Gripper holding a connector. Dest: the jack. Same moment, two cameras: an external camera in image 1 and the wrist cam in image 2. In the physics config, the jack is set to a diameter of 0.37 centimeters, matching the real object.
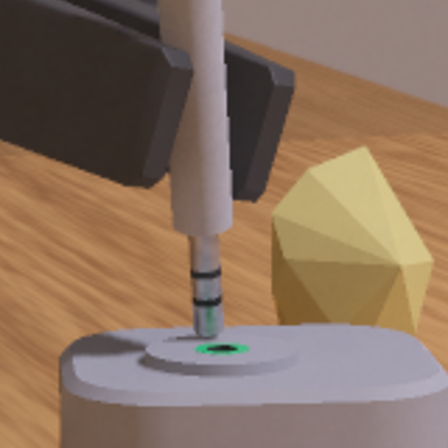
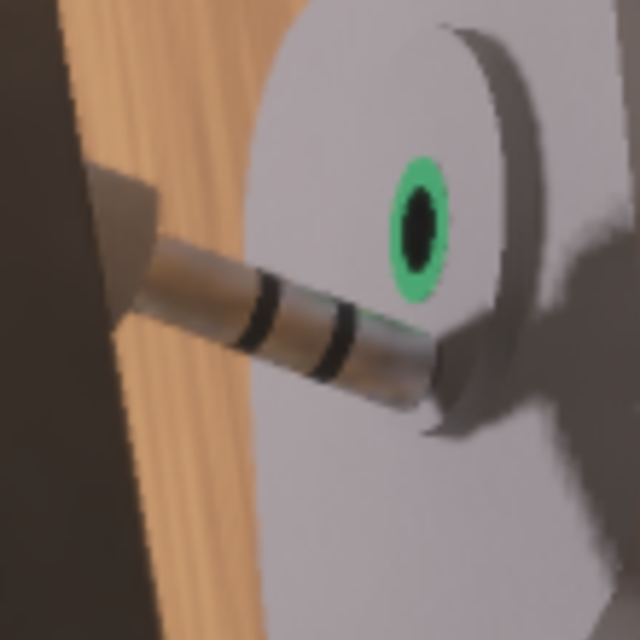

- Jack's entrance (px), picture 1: (222, 348)
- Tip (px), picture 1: (209, 333)
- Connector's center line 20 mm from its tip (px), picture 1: (199, 174)
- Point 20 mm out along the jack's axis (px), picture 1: (221, 173)
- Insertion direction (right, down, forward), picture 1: [0.01, 0.97, 0.23]
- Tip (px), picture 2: (427, 377)
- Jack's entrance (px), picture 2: (419, 229)
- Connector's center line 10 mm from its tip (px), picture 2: (211, 296)
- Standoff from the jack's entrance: 0.000 m
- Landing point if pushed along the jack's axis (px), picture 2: (438, 378)
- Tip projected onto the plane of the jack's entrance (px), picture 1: (209, 337)
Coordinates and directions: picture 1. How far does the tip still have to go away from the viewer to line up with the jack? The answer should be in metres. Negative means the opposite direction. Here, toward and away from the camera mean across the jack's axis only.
-0.007
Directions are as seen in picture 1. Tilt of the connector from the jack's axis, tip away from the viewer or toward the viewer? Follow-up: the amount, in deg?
16° away
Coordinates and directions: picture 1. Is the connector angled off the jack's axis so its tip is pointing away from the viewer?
Yes
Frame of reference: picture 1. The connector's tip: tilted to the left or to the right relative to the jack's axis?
Right
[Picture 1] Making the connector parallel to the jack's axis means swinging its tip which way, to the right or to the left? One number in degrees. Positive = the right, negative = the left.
-3
